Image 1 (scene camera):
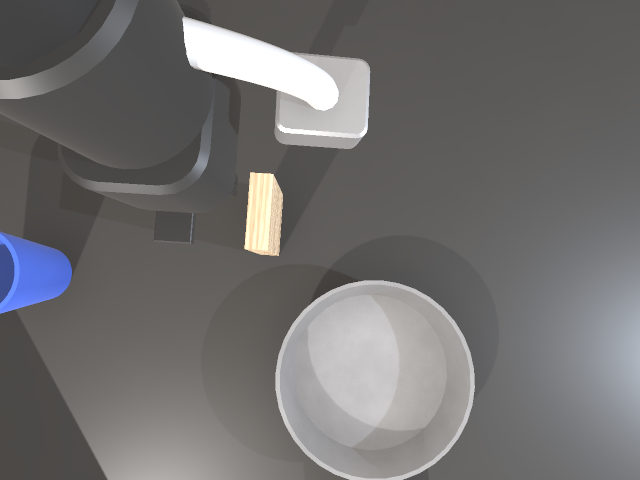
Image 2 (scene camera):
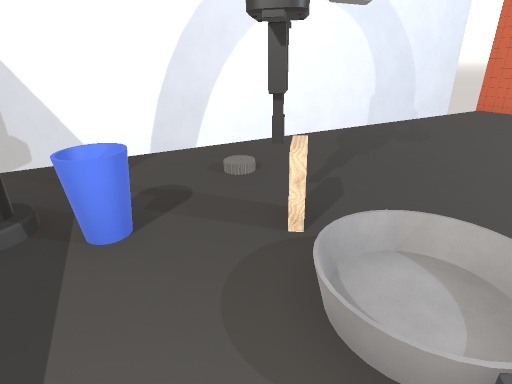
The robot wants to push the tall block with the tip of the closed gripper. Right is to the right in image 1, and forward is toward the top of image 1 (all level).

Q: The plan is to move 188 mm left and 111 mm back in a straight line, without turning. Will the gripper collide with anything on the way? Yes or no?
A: Yes
